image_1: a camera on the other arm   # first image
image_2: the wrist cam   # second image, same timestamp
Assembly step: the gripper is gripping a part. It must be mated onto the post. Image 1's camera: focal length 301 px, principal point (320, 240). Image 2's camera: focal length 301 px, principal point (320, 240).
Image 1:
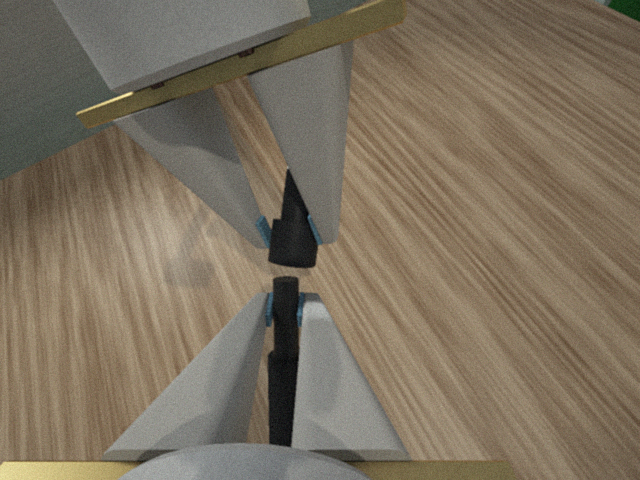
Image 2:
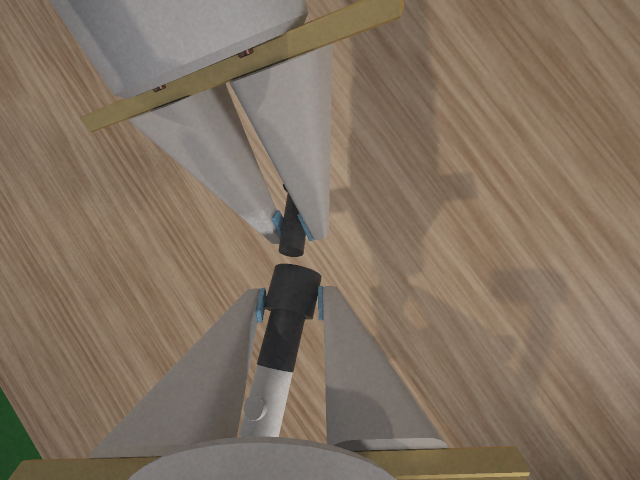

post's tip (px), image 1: (285, 278)
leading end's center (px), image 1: (291, 263)
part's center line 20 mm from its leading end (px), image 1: (297, 221)
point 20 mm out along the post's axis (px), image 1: (285, 233)
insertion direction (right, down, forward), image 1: [0.00, 0.99, 0.10]
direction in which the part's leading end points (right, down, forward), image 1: [-0.14, 0.99, 0.08]
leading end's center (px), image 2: (298, 271)
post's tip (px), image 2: (291, 252)
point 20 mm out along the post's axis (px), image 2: (284, 296)
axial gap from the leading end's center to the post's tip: 5 mm
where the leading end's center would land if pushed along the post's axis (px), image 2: (299, 262)
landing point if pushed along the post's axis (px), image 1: (291, 273)
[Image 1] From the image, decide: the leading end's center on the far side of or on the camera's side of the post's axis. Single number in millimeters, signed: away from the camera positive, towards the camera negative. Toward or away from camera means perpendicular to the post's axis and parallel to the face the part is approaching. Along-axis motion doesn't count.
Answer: 12
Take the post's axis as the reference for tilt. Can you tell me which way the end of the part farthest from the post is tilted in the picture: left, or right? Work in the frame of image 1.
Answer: Right
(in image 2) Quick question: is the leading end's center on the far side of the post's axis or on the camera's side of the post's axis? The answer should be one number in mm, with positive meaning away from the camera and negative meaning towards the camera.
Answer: 11
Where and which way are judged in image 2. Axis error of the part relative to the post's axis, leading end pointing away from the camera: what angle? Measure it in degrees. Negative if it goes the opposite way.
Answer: -4.7
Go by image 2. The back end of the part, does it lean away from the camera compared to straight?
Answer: Yes
